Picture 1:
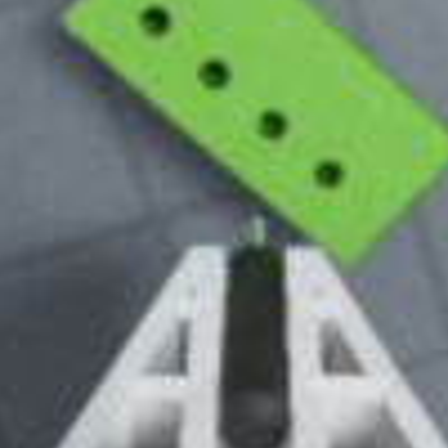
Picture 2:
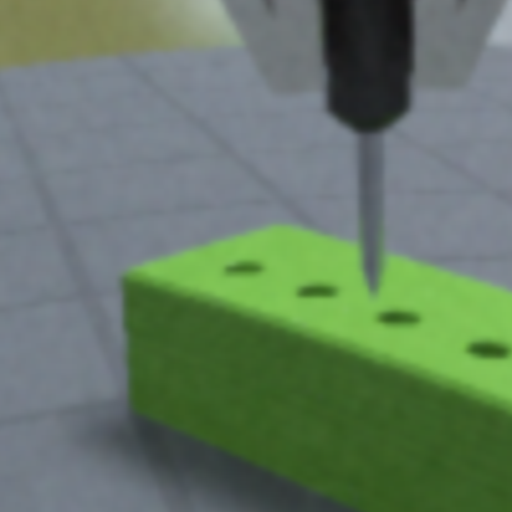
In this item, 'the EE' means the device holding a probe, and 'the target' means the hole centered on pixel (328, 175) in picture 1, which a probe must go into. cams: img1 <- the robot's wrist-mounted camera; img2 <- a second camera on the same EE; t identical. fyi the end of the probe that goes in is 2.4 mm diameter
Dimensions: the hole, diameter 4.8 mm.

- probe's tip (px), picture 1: x=255, y=216
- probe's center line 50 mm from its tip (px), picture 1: x=254, y=386
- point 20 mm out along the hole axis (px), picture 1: x=347, y=221
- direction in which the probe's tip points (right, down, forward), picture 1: [-0.01, -0.13, 0.99]
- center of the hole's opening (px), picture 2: x=487, y=348
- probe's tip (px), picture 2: x=374, y=300
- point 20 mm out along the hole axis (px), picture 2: x=505, y=160
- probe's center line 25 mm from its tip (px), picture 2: x=367, y=46
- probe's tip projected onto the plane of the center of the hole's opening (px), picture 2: x=371, y=359
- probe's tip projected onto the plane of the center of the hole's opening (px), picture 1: x=252, y=202
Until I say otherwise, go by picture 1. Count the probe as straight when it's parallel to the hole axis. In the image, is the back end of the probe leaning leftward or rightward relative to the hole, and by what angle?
Leftward, 4°
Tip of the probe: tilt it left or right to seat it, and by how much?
Left by 4°
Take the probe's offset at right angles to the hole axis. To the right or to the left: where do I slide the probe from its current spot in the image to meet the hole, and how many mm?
To the right, 12.4 mm
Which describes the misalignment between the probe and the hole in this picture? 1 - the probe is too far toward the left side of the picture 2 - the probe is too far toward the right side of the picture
1
